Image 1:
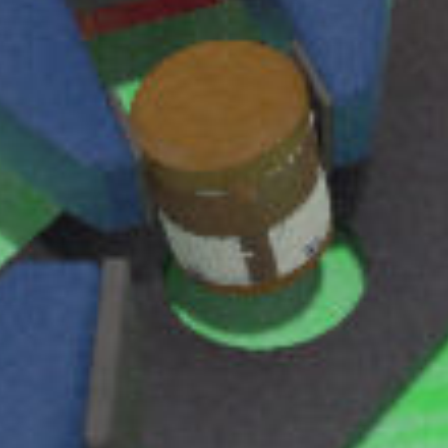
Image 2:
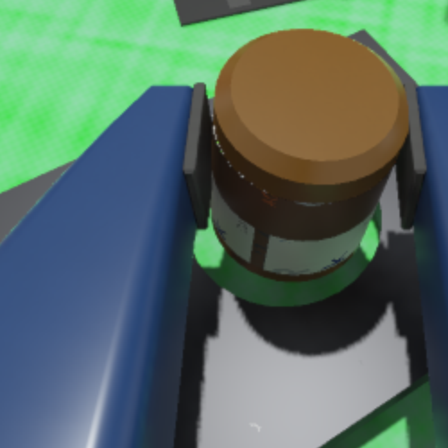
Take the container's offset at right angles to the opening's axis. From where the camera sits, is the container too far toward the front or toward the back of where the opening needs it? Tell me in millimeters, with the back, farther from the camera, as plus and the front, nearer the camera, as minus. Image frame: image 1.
+2 mm
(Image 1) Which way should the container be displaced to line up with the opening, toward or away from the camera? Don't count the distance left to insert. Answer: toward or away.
toward
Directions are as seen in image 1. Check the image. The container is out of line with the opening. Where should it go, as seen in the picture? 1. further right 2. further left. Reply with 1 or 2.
1
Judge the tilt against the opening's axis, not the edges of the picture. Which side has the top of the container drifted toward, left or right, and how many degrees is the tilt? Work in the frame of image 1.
Left, 7°
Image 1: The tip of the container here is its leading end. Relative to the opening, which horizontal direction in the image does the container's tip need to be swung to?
Left
